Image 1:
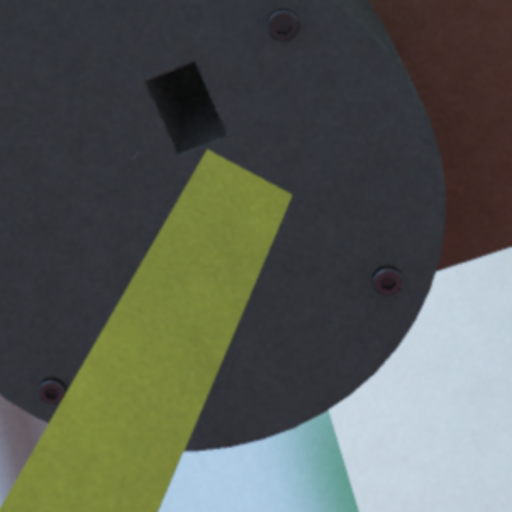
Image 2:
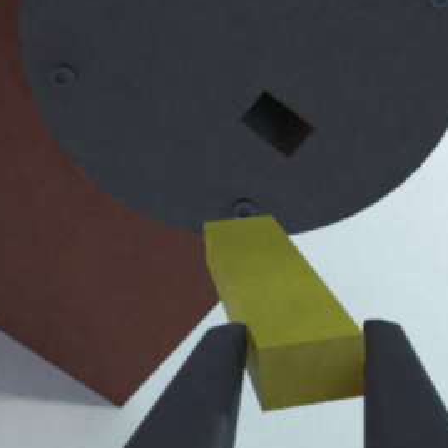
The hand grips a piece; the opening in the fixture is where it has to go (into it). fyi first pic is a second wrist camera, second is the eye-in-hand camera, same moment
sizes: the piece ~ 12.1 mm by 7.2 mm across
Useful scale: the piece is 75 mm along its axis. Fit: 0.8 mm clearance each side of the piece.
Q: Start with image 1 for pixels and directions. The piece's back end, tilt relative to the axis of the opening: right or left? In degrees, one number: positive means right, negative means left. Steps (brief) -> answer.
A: Tip at (238, 192)
50 mm back along its center line: (96, 476)
If it were straight, that would be at (238, 420)
The difference has a component of 139.2 px left
At about 11.29 px/mm, that's 139.2 / 11.29 = 12.3 mm
Its back end leans asin(12.3 / 50) = 14° that way, so its tip points right
=> -14
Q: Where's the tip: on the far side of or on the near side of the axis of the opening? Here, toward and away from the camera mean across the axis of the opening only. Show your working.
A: Image 1: tip at (238, 192), opening at (186, 109)
Image 2: tip at (239, 238), opening at (276, 124)
Let g be the gap along the axis, d the offset away from image 1's camera, and s the offset to the right in image 1
s ≈ 8.3 mm
In image 1 it looks 9.6 mm out along the axis: 0.32 g + 0.94 d - 0.07 s = 9.6
In image 2 it looks 20.5 mm out along the axis: 0.37 g - 0.85 d + 0.39 s = 20.5
Solving: g = 40.1 mm, d = -2.8 mm
=> near side
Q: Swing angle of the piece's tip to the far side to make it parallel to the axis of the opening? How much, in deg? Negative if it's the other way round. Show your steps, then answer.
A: Tip at (238, 192)
50 mm back along its center line: (96, 476)
If it were straight, that would be at (238, 420)
The difference has a component of 87.0 px to the far side
At about 9.43 px/mm, that's 87.0 / 9.43 = 9.2 mm
Its back end leans asin(9.2 / 50) = 11° that way, so its tip points to the near side
=> 11
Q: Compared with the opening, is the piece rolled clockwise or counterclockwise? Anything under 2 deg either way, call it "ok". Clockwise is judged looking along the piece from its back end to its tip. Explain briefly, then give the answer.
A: Across its tip, its midline runs from (196, 169) to (280, 214)
Matched to the opening, that would run from (219, 152) to (256, 230)
So it's rolled about 43° counterclockwise
=> counterclockwise
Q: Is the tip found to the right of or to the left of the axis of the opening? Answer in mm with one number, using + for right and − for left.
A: 8.3
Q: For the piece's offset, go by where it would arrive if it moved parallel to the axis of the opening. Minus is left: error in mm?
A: 8.3 mm
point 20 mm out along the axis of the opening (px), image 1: (180, 152)
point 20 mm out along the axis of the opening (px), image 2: (275, 161)
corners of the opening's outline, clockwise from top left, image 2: (265, 90), (314, 129), (287, 158), (238, 120)
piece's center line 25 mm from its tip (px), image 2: (256, 270)
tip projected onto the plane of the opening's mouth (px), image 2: (246, 151)
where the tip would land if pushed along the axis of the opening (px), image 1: (238, 95)
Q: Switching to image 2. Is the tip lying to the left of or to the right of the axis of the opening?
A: left
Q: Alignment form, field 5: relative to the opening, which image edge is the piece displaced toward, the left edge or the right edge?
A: Left edge
